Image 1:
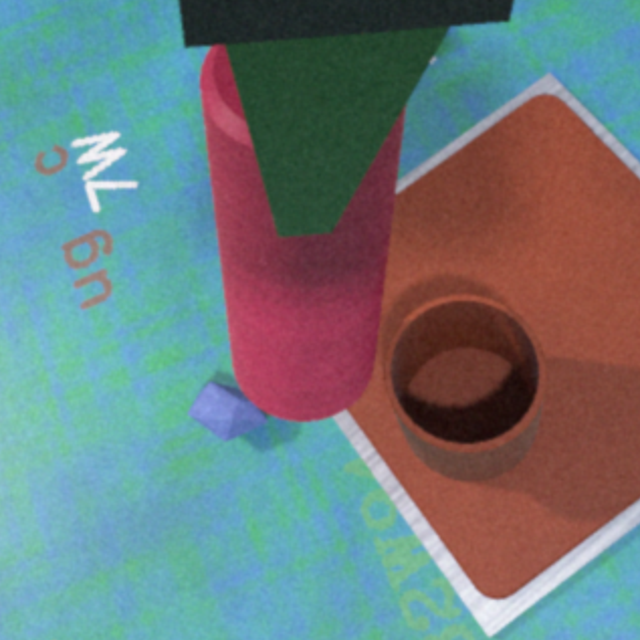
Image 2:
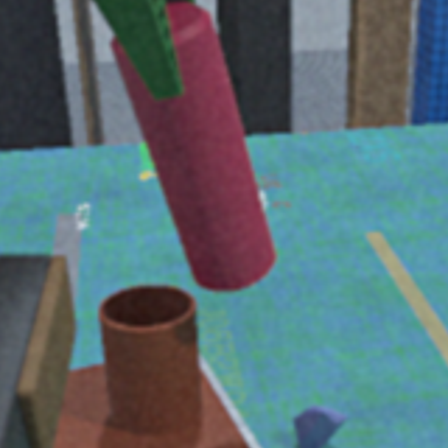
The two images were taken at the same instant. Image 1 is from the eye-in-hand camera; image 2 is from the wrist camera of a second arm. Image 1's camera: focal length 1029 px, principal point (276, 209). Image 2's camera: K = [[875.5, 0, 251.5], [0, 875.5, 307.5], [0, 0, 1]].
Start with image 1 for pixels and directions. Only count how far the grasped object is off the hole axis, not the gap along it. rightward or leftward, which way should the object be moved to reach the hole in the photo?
rightward
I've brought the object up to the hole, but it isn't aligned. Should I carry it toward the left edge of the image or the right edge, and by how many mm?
The right edge, 32.5 mm
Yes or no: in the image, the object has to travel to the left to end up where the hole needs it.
No
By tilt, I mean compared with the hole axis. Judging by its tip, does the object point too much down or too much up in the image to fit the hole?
down
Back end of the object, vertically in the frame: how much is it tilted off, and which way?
13°, up
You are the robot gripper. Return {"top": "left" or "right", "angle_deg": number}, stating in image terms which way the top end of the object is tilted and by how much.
{"top": "right", "angle_deg": 10}
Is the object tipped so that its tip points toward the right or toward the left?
Its tip points toward the left.
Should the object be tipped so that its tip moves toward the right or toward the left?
Its tip should move toward the right.
